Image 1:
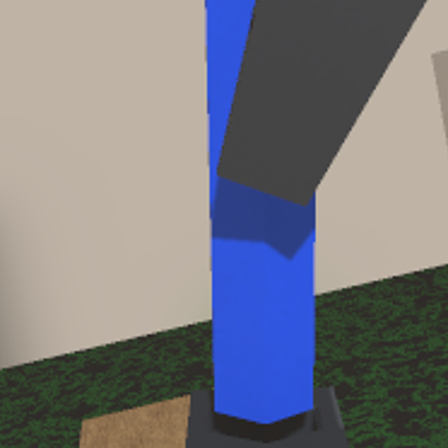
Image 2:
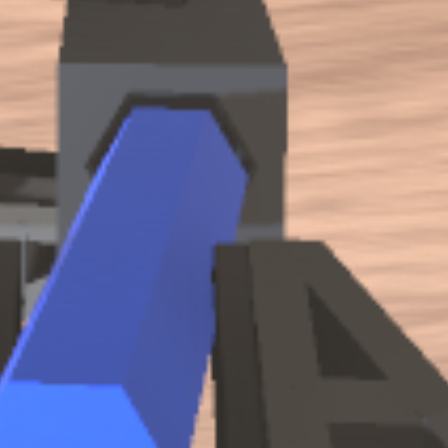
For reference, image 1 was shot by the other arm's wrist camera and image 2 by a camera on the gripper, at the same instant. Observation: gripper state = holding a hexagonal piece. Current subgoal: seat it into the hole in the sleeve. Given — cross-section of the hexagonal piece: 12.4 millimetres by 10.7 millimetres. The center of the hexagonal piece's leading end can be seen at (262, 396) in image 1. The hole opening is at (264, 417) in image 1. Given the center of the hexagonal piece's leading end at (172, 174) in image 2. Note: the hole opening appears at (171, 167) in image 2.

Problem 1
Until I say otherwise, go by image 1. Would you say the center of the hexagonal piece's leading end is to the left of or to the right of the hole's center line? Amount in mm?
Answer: Left, 0.2 mm
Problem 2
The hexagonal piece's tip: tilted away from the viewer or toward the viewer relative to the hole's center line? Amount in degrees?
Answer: Away, 8°
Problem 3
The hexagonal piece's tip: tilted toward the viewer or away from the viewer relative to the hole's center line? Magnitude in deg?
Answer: Away, 8°
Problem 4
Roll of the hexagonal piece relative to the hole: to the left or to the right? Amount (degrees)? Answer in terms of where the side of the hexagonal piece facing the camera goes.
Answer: Right, 2°
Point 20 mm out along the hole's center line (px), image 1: (261, 241)
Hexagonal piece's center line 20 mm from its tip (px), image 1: (261, 225)
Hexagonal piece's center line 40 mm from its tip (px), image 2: (102, 377)
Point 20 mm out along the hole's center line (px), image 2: (178, 250)
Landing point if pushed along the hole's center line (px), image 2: (171, 165)
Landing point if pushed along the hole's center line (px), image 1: (262, 417)
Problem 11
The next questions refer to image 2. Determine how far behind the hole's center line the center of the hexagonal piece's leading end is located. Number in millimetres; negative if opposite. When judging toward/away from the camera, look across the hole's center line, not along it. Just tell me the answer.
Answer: -0.2
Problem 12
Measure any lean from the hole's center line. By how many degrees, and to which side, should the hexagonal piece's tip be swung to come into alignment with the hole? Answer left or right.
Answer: 8 degrees, left
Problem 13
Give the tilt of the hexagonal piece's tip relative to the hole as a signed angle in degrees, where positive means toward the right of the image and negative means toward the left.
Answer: +8°
